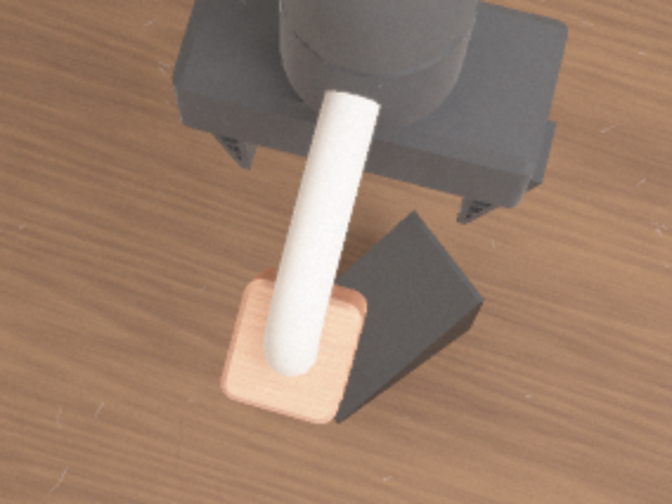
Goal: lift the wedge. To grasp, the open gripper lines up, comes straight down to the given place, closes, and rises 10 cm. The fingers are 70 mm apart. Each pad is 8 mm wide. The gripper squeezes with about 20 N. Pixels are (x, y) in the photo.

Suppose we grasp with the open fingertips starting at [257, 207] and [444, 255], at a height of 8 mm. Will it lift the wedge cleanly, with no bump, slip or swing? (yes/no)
no
